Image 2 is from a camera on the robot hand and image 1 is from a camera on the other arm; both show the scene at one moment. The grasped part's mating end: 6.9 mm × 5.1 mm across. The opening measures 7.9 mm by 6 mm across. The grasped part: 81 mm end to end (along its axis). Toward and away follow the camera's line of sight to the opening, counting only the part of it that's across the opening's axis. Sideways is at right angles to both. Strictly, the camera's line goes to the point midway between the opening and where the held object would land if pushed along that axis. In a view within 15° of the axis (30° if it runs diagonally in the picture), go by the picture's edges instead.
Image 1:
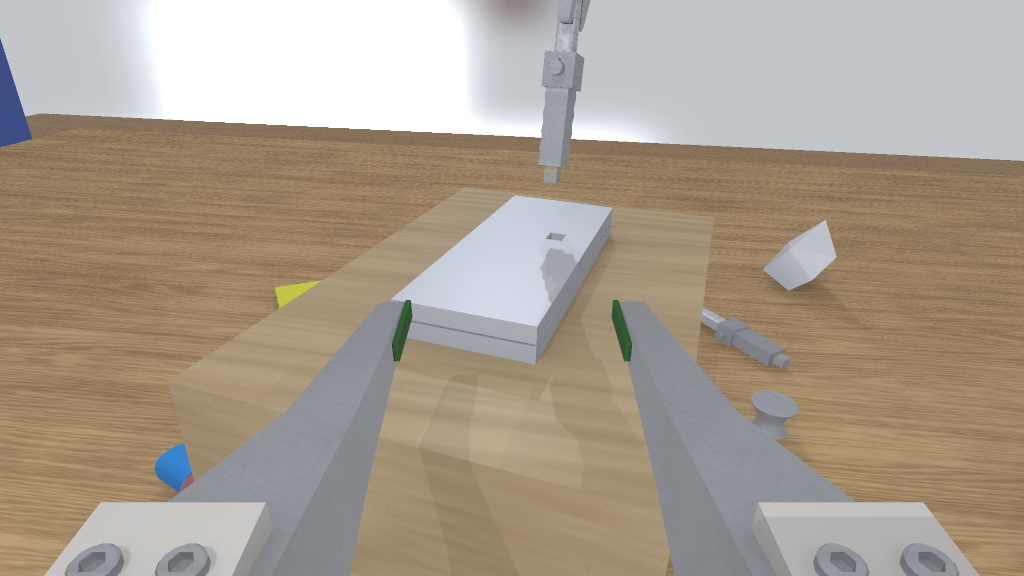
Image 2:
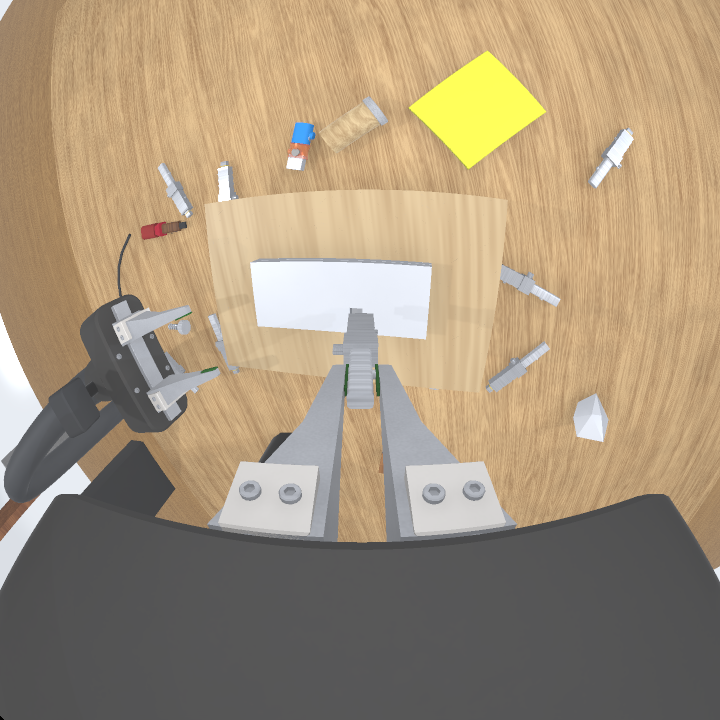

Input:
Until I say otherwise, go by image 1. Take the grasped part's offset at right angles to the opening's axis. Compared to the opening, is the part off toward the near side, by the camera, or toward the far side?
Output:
Toward the far side, 8 mm.

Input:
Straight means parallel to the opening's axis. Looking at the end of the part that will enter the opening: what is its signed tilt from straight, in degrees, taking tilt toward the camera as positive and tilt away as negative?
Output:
11.1°

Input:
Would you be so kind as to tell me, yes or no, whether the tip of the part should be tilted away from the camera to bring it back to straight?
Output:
Yes

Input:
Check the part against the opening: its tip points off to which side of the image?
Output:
Left

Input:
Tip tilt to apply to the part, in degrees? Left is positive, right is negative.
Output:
-2.8°

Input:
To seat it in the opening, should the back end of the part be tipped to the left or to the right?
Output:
left

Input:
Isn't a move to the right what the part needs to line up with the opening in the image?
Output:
Yes

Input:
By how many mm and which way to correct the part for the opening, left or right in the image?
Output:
3 mm right

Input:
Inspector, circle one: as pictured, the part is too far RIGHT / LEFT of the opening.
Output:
Left
